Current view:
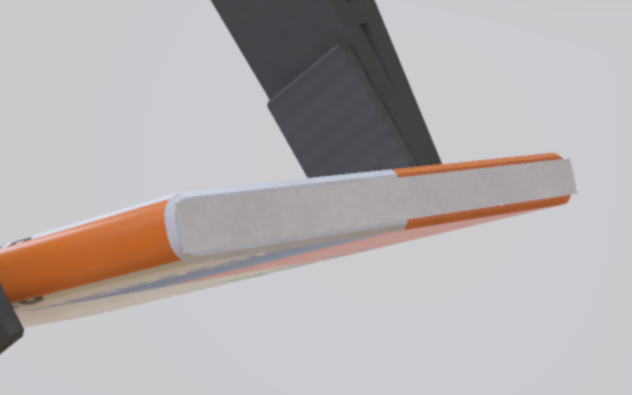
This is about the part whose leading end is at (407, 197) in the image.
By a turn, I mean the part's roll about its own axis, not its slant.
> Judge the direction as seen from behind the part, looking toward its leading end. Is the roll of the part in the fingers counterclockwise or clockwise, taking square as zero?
counterclockwise

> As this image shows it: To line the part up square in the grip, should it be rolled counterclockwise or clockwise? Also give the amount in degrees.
8.2° counterclockwise

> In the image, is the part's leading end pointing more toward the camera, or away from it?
toward

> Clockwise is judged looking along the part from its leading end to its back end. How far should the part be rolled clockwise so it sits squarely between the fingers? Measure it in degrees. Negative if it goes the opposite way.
-8.2

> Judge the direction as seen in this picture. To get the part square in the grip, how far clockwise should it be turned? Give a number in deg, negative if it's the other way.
-8.2
